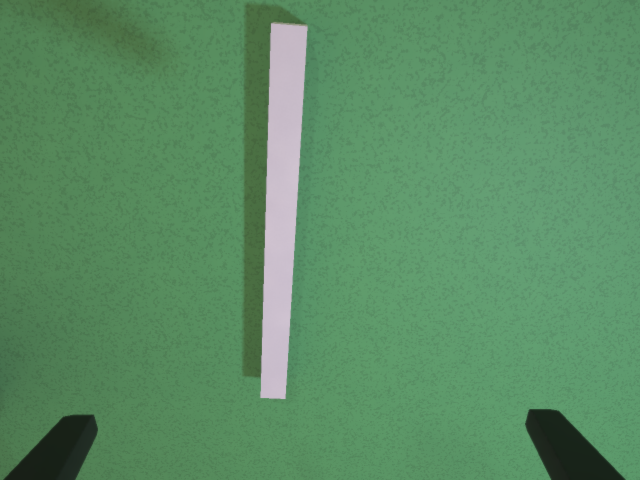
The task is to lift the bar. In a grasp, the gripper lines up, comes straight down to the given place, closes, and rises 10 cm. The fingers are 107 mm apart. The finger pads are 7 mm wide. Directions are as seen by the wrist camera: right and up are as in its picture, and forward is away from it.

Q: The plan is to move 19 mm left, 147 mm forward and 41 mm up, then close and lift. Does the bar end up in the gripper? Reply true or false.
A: true
